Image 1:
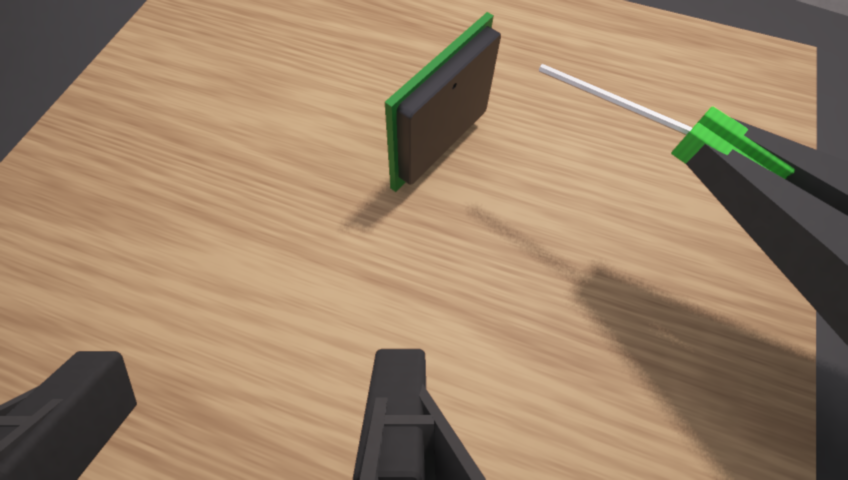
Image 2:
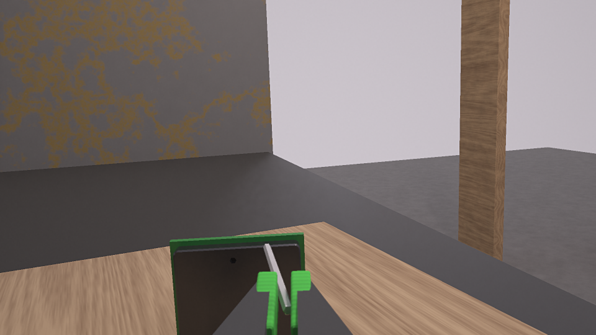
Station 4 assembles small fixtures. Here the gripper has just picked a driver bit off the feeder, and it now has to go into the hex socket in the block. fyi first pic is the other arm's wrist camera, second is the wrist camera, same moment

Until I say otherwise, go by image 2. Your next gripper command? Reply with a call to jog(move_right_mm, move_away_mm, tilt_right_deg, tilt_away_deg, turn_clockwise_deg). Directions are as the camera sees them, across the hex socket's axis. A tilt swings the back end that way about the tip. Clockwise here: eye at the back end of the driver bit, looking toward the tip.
jog(-16.4, 19.0, -4, 5, -1)
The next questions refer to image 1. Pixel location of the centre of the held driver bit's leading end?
[540, 67]
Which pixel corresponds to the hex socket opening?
[454, 86]
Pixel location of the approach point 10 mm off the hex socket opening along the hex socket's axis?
[471, 96]
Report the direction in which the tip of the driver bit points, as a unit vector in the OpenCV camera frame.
[-0.81, -0.49, 0.31]
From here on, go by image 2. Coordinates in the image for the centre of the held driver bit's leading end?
[266, 246]
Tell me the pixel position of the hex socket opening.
[233, 260]
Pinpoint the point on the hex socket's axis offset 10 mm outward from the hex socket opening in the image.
[231, 267]
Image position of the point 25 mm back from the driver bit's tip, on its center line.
[271, 260]
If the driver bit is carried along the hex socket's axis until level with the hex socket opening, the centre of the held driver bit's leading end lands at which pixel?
[266, 228]
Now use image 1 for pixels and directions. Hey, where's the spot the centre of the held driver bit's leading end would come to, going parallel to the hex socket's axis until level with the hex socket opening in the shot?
[483, 35]
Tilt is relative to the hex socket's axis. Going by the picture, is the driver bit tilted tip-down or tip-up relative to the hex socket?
tip-down
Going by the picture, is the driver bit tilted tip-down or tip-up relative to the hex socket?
tip-down
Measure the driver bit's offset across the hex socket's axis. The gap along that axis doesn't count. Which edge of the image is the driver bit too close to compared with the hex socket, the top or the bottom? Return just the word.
top
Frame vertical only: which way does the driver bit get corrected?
Toward the bottom
